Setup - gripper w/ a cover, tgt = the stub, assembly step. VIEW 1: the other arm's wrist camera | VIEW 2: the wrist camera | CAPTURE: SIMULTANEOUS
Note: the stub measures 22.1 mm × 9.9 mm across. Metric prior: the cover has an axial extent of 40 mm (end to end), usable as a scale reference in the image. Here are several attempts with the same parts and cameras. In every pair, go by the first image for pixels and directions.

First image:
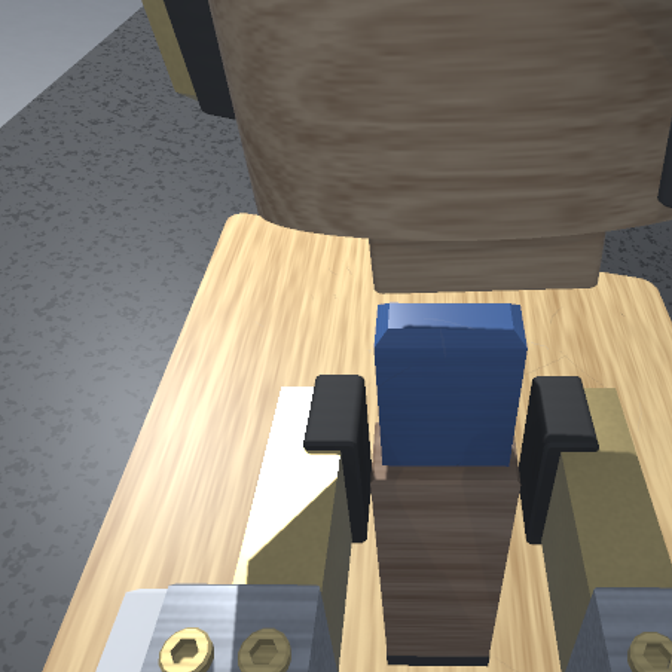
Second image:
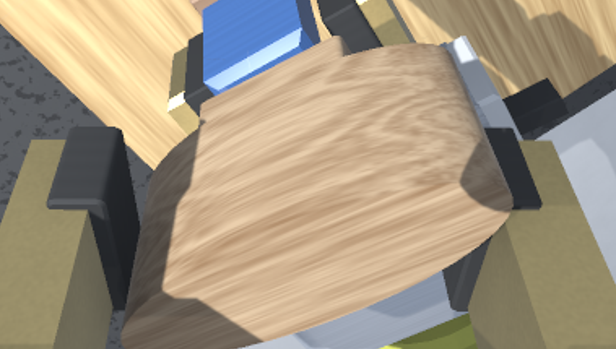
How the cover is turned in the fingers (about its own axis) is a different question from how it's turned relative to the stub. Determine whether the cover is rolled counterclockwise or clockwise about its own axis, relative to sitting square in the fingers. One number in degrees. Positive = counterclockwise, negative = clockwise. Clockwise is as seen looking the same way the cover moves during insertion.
31

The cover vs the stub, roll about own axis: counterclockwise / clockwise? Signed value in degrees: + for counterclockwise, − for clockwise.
0

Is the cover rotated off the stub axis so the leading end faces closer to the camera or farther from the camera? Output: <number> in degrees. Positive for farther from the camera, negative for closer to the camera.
-3

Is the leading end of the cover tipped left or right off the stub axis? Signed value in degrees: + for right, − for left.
3

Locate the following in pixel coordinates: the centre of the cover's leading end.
(481, 258)

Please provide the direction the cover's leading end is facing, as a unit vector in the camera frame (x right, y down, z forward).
[0.05, 0.76, 0.65]

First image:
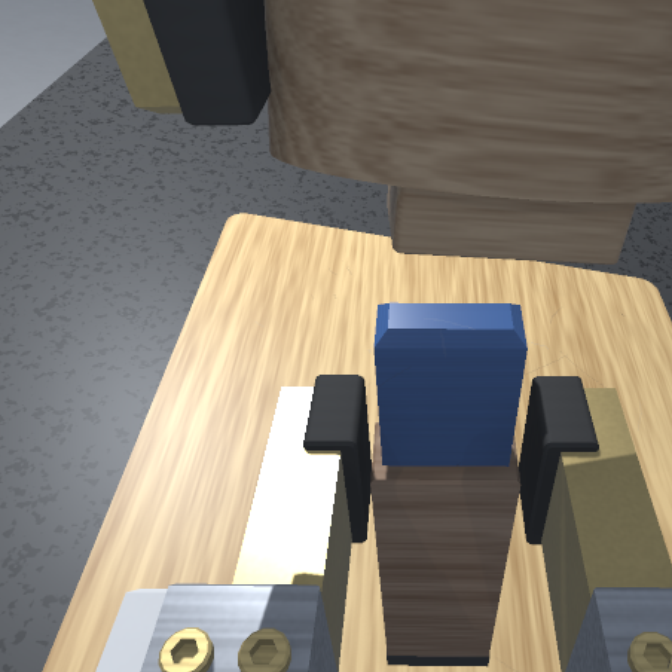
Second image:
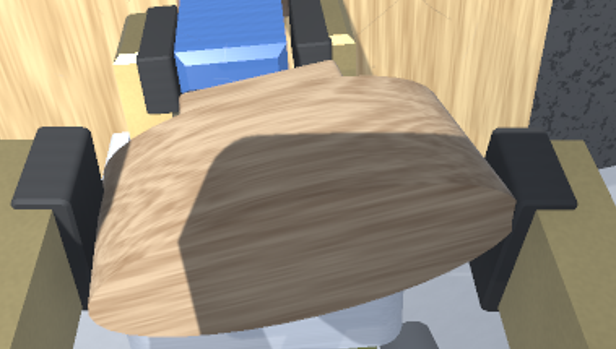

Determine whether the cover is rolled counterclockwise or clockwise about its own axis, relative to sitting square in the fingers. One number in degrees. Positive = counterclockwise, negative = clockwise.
11

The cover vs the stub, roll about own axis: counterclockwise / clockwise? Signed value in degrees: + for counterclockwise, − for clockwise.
5

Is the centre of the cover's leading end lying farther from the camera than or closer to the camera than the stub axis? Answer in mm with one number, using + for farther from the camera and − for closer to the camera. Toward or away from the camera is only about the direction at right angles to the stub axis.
0.7

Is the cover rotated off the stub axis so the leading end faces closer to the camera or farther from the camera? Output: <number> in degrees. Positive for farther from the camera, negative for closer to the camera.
-9

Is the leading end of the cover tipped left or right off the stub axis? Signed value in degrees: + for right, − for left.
-5

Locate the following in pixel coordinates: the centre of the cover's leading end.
(496, 231)

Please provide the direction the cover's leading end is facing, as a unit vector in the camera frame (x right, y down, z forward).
[-0.10, 0.81, 0.58]

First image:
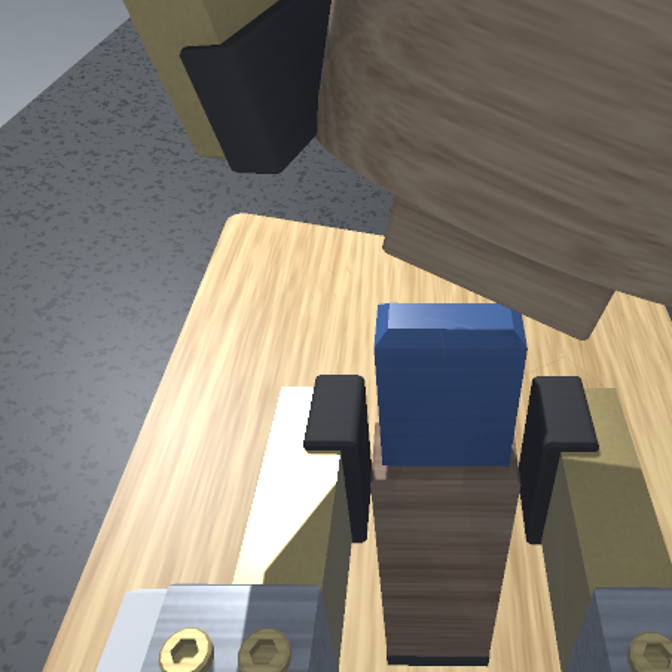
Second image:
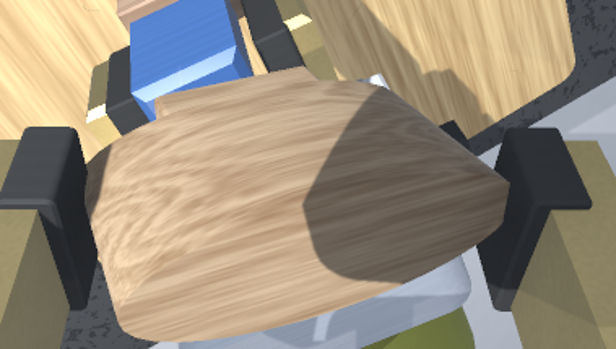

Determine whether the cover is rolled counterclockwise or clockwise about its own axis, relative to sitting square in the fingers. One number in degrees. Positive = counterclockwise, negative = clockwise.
3

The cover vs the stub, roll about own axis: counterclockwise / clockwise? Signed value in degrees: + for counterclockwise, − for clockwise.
-22

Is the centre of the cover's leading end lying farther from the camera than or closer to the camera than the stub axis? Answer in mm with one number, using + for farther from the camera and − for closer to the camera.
-1.5

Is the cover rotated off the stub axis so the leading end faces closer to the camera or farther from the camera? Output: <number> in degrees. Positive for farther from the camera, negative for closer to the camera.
-4

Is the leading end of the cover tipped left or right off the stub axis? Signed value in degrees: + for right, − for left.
-14

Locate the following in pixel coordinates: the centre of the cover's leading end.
(498, 268)

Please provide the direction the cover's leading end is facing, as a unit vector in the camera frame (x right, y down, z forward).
[-0.24, 0.72, 0.65]

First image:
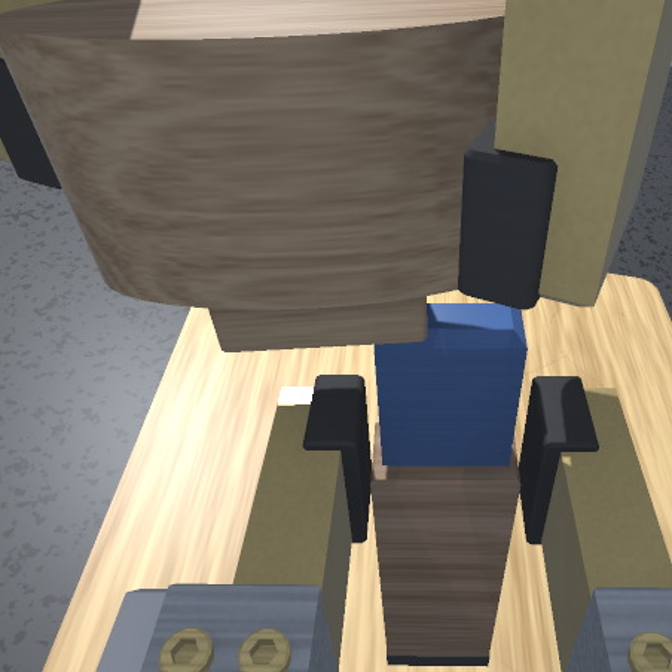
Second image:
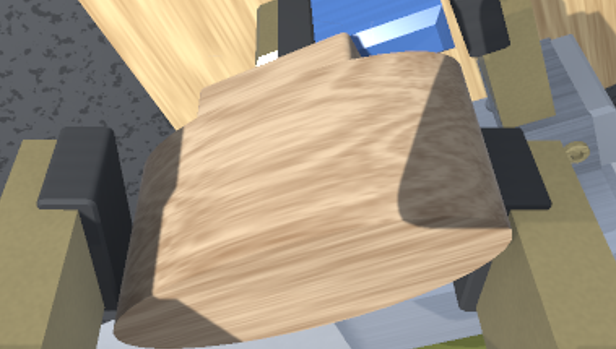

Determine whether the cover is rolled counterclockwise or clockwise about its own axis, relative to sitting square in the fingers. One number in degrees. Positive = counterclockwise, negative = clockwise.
28

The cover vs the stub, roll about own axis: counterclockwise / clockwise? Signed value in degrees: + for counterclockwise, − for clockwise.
4

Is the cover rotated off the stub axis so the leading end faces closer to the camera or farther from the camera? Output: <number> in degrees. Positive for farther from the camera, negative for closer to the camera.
-1

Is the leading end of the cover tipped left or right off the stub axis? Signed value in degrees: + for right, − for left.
1

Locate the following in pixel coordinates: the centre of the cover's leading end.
(327, 311)

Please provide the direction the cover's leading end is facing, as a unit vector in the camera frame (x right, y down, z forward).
[0.02, 0.73, 0.69]

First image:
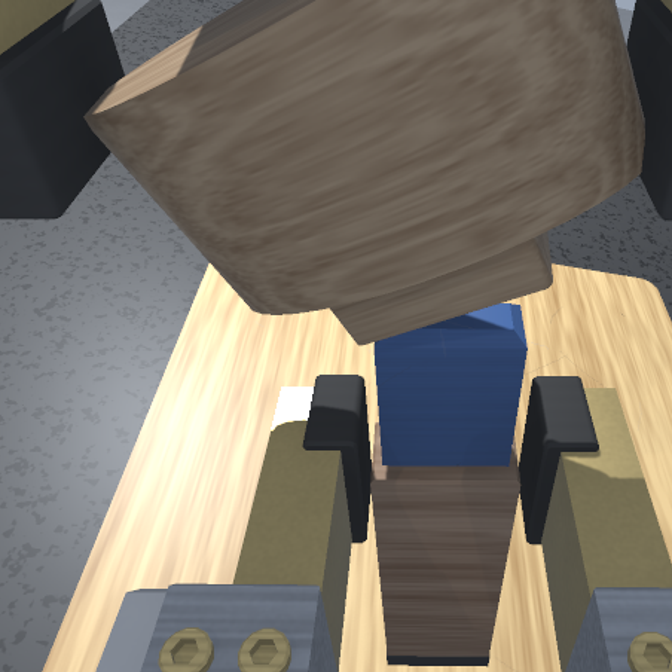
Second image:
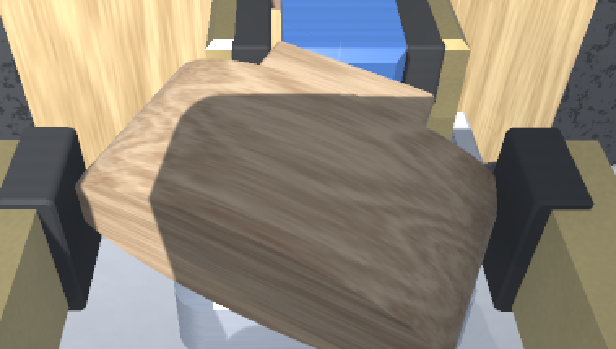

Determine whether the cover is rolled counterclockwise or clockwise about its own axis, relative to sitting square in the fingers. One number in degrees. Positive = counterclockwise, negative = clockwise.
-4

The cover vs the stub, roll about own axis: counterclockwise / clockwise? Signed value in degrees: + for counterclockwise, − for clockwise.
-4

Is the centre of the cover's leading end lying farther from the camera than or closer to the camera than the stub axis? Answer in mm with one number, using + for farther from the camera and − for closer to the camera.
-0.2

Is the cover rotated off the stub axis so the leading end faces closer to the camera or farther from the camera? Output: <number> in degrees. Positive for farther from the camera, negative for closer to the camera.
3

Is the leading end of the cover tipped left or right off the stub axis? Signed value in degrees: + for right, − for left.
26

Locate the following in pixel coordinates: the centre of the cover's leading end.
(451, 280)

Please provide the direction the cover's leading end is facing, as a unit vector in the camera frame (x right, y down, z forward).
[0.44, 0.64, 0.63]

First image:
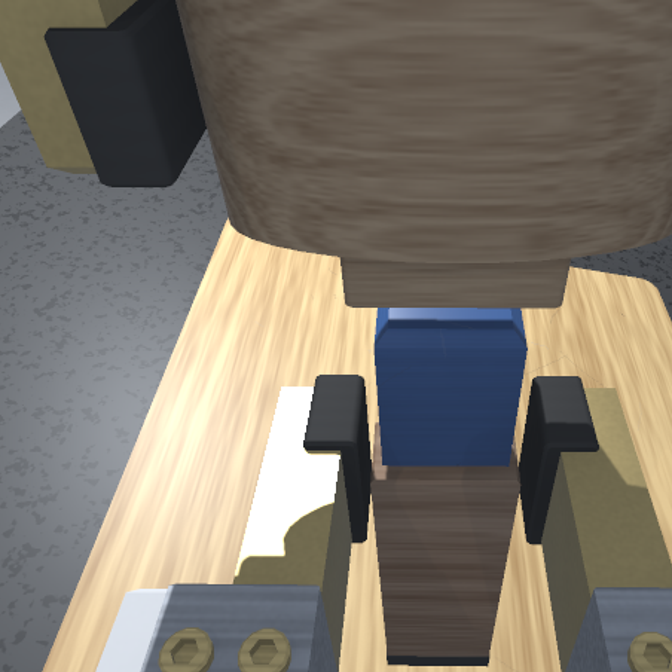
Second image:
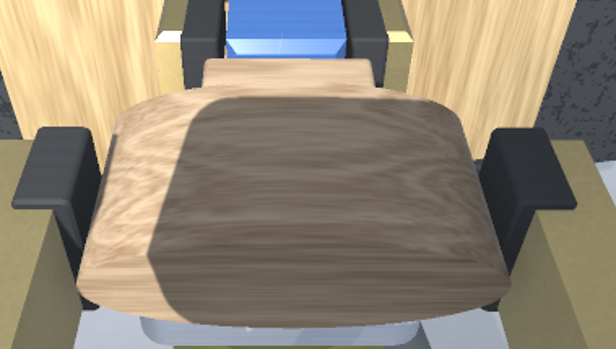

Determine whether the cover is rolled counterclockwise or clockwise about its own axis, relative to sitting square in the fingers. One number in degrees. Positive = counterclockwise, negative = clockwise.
0

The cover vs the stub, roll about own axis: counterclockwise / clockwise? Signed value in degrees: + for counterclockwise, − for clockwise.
0

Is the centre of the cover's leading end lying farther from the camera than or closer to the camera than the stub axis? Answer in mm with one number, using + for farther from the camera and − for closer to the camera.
0.0

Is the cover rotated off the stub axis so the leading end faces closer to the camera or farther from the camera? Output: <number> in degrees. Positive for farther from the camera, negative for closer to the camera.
0

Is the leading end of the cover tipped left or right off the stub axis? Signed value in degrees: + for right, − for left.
0

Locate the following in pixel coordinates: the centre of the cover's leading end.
(451, 272)

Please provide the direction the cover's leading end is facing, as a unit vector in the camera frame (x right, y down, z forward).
[0.00, 0.72, 0.69]
